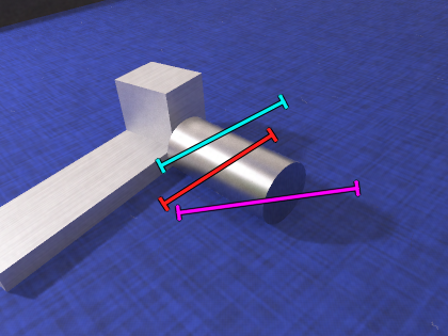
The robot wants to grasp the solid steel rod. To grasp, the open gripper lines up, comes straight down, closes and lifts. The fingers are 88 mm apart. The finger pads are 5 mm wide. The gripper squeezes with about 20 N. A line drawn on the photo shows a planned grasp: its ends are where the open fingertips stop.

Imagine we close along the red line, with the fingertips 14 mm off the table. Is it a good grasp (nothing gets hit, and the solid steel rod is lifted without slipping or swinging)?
Yes
